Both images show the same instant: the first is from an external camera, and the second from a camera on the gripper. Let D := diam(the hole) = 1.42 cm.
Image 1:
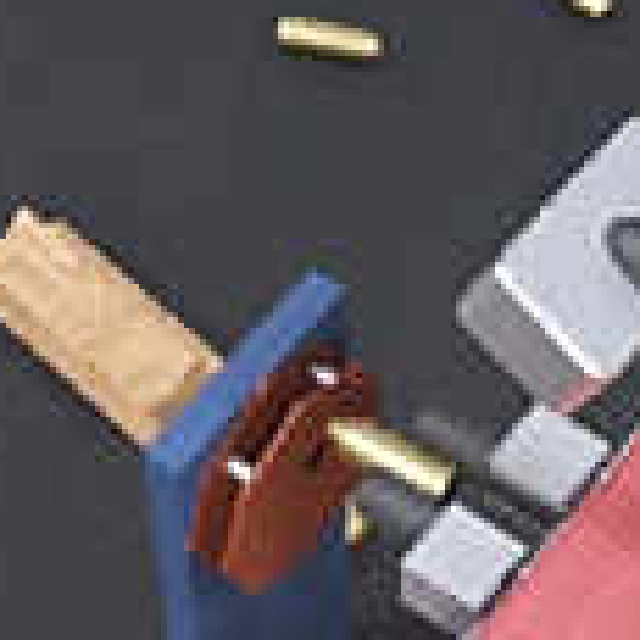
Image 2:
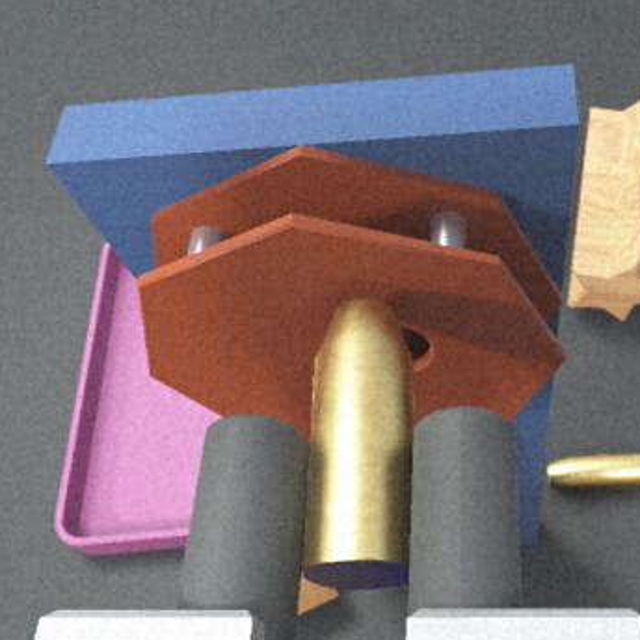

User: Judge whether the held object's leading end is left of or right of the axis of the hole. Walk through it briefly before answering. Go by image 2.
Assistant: Leading end at x=365, y=316, hole at x=386, y=351
Gap along the axis ≈ 3.6 mm
Pushed straight in, it lands at x=367, y=295
Its miss has a component of 22.7 px left
Scale that way ≈ 6.72 px/mm
Offset = 22.7 / 6.72 = 3.4 mm
Answer: Left
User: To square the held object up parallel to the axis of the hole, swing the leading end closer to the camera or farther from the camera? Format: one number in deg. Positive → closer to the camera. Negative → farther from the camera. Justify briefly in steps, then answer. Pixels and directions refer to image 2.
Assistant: If it were straight, the held object would be seen about 56° from end-on
It's seen about 54° from end-on
Its tail end leans 56 - 54 = 2° closer to the camera, so its leading end points farther from the camera
Answer: 2
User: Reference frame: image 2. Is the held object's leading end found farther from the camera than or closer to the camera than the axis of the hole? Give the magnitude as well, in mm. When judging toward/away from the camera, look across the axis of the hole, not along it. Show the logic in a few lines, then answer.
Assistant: Image 2: leading end at x=365, y=316, hole at x=386, y=351
Image 1: leading end at x=332, y=428, hole at x=322, y=454
Let g be the gap along the axis, d the offset away from image 2's camera, and s the offset to the right in image 2
s ≈ -3.4 mm
In image 2 it looks -4.6 mm out along the axis: 0.85 g + 0.52 d + 0.01 s = -4.6
In image 1 it looks -6.8 mm across the axis (down is positive): 0.64 d - 0.77 s = -6.8
Solving: g = 3.6 mm, d = -14.7 mm
Answer: 14.7 mm closer
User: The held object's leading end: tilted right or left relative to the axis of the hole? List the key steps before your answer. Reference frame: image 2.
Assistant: Leading end at x=365, y=316
30 mm back along its center line: x=361, y=524
If it were straight, that would be at x=351, y=526
The difference has a component of 9.8 px right
At about 8.44 px/mm, that's 9.8 / 8.44 = 1.2 mm
Its tail end leans asin(1.2 / 30) = 2° that way, so its leading end points left
Answer: Left
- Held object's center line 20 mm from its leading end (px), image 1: x=396, y=463
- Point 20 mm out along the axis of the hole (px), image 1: x=383, y=492
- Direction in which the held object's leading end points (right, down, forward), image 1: [-0.83, -0.49, 0.27]
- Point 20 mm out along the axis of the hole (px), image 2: x=380, y=468
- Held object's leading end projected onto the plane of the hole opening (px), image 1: x=321, y=422
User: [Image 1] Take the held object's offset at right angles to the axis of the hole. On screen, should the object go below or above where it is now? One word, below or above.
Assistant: below
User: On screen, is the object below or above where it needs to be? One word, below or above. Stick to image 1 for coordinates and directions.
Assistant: above
